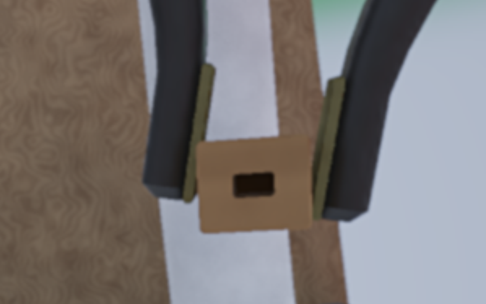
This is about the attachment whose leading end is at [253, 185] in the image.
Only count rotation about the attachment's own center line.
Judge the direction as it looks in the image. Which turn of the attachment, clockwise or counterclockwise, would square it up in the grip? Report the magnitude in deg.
clockwise, 11°

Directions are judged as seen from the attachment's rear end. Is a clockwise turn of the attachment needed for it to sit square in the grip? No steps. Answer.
no

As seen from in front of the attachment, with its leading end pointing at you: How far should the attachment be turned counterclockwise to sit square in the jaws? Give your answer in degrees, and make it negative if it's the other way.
-11
